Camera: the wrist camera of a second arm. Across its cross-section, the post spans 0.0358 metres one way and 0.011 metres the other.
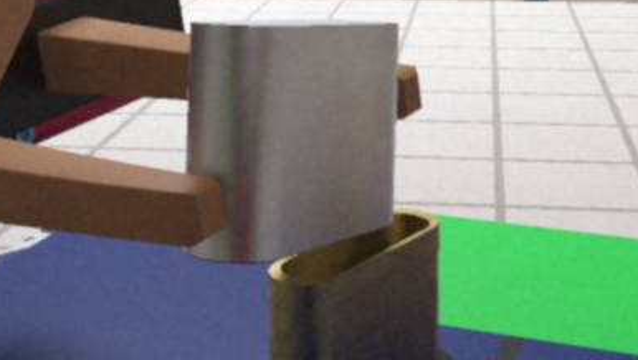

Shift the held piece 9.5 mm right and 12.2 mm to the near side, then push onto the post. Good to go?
No. That move goes the wrong way. Swing the held piece's top 2° left and 8° to the near side, pivoting on its leading end. Twist it 4° clockwise, as seen from its top. Move the held piece 9.5 mm right and 12.2 mm to the far side. Then push it straight on.

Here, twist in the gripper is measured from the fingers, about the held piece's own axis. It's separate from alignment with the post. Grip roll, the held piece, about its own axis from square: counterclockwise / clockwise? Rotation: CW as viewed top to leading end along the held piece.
Counterclockwise

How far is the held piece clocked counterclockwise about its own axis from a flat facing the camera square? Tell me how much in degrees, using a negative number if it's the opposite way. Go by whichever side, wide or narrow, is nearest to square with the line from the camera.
-35

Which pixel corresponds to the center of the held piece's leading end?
[294, 235]

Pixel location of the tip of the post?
[358, 243]

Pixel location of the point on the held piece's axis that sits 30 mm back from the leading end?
[301, 24]

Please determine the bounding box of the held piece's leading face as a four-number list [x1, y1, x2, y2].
[183, 211, 391, 264]

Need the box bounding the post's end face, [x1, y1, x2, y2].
[268, 209, 438, 285]

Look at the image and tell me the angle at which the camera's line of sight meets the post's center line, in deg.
69°

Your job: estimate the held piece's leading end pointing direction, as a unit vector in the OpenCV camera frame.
[-0.03, 1.00, -0.02]

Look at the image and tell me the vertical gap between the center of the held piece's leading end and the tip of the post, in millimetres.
6.2 mm

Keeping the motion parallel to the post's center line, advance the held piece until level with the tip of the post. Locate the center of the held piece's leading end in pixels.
[295, 276]

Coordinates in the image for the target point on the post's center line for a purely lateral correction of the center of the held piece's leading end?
[358, 204]
